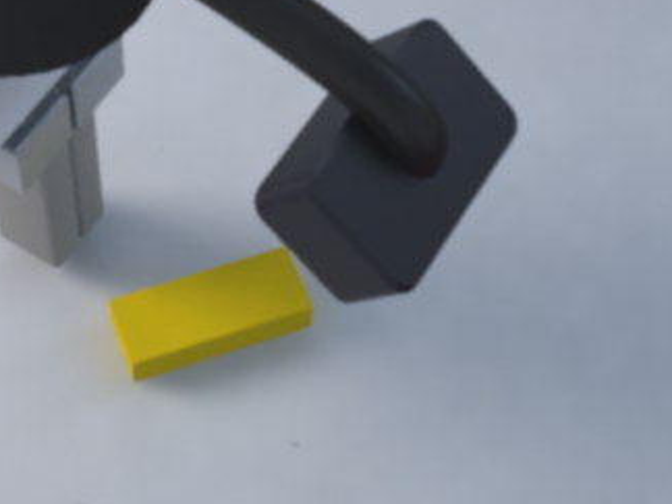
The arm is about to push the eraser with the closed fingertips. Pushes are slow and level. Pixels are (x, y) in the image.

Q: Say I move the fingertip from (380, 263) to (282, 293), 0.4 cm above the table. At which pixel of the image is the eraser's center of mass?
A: (210, 313)

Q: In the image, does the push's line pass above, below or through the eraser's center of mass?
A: Through it

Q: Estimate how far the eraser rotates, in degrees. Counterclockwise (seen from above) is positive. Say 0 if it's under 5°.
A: 0
